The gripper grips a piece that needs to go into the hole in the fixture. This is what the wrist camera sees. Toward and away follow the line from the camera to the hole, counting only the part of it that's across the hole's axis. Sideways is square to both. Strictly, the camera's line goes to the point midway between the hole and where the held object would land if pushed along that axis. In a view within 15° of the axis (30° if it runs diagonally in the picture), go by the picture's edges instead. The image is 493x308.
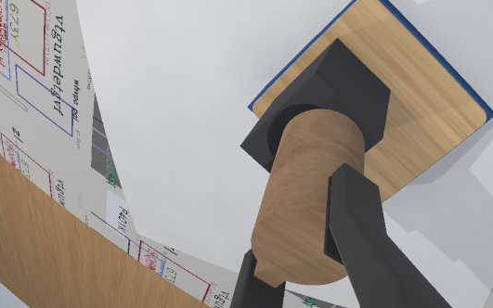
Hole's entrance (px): [308, 143]
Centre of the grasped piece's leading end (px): [322, 145]
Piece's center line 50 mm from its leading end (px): [309, 224]
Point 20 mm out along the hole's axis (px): [297, 165]
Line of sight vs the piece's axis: 34°
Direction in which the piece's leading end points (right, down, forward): [0.05, -0.45, 0.89]
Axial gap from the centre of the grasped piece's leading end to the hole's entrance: 2.6 mm
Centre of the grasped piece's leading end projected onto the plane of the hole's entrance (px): [323, 142]

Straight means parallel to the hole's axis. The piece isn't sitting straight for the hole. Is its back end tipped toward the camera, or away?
Away

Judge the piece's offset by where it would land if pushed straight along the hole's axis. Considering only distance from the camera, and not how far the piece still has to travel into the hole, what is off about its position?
It is too close to the camera

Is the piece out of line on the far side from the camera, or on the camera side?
On the camera side, 3.4 mm.

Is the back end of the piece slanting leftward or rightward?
It slants rightward.

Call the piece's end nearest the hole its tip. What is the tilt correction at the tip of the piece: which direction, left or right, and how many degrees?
Right, 7°

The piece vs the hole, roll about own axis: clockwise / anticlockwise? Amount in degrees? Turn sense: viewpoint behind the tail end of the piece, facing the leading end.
Anticlockwise, 3°

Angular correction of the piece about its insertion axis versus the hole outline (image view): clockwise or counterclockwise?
clockwise
